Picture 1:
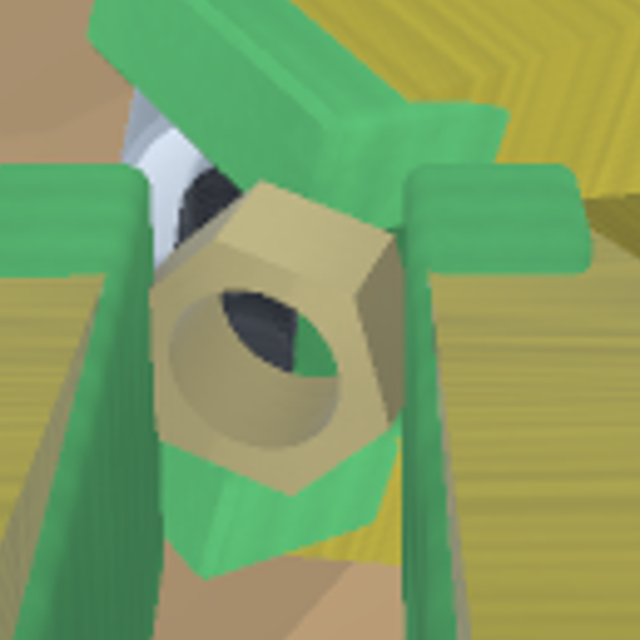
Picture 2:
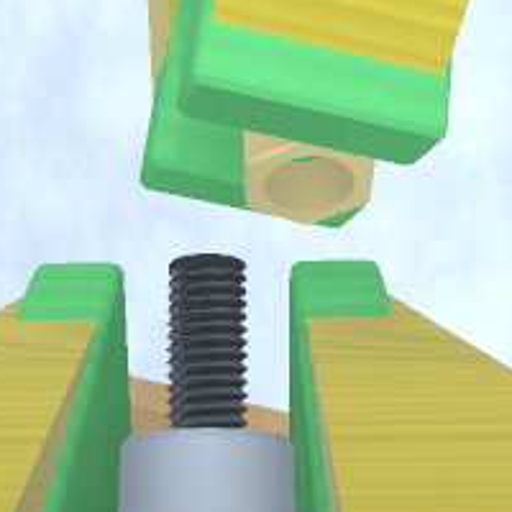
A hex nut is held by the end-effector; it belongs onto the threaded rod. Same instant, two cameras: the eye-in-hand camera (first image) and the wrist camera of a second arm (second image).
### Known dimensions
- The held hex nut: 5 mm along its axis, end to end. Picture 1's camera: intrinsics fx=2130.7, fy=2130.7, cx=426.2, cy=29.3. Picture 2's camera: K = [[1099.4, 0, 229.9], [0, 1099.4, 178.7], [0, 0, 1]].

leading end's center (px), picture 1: (300, 302)
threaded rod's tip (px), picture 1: (227, 366)
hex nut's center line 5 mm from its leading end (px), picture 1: (254, 369)
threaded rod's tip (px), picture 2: (207, 263)
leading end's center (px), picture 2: (309, 185)
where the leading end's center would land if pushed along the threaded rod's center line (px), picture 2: (311, 257)
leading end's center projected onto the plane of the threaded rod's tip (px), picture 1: (303, 226)
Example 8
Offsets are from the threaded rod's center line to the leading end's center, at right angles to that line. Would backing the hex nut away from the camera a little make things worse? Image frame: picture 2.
No
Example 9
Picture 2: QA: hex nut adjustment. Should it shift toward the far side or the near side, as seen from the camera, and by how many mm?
Far side, 1.4 mm
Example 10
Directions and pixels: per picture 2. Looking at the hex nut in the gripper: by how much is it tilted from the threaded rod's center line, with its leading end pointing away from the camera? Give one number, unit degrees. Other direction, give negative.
-19
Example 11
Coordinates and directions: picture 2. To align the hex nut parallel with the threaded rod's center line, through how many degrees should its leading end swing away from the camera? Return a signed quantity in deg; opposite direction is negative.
19
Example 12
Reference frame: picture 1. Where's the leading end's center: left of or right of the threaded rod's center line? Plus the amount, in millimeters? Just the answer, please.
right, 2.8 mm
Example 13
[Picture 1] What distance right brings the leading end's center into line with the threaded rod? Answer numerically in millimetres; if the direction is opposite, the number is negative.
-2.8
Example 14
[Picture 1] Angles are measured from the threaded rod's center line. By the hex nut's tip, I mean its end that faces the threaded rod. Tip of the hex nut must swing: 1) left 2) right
1
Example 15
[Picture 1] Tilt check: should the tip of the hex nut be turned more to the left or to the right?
left
